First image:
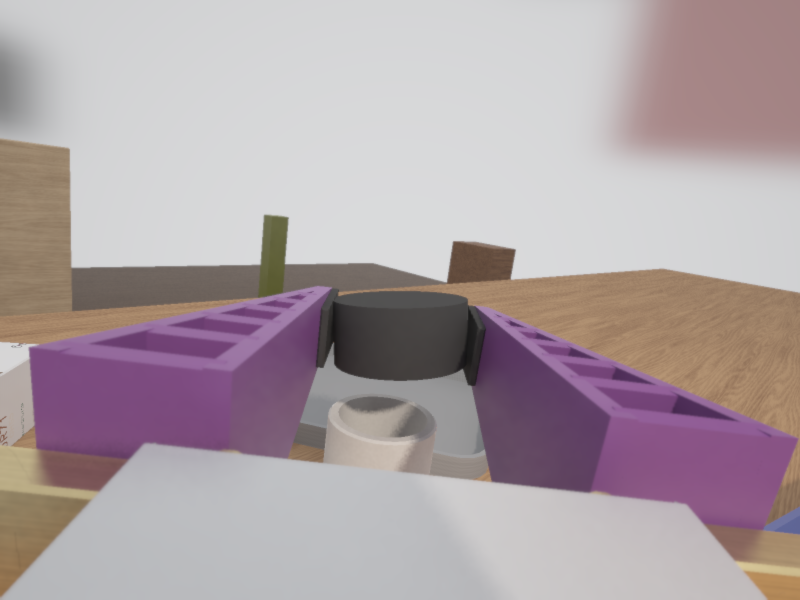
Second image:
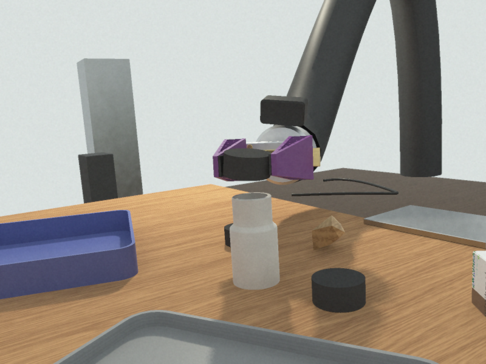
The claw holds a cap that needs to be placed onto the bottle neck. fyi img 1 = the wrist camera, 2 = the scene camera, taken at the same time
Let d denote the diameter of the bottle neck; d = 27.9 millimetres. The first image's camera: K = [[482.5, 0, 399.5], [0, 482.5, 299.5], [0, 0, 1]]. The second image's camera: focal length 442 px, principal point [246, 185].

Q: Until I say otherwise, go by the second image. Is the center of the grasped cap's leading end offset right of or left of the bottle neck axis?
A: left
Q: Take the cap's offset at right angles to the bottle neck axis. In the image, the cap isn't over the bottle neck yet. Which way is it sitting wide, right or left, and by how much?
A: Left, 2.4 mm
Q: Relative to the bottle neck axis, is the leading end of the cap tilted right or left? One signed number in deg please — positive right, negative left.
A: -5.8
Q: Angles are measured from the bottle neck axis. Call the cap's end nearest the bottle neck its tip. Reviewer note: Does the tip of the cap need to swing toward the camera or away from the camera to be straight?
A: The tip needs to swing 6.1° toward the camera.
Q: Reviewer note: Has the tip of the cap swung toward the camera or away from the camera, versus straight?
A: The tip has swung 6.1° away from the camera.
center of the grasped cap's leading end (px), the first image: [400, 361]
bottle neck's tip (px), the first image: [383, 415]
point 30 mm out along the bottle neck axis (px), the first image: [398, 301]
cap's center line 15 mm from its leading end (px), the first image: [400, 302]
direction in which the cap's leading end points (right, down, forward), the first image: [0.00, 0.99, 0.13]
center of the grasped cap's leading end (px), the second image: [246, 175]
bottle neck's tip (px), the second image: [251, 195]
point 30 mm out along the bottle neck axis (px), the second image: [248, 153]
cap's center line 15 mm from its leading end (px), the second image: [247, 154]
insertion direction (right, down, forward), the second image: [0.06, 0.98, 0.16]
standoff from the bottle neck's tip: 14.9 mm
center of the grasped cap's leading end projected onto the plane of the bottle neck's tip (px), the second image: [247, 196]
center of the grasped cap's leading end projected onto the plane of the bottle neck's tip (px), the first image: [392, 416]
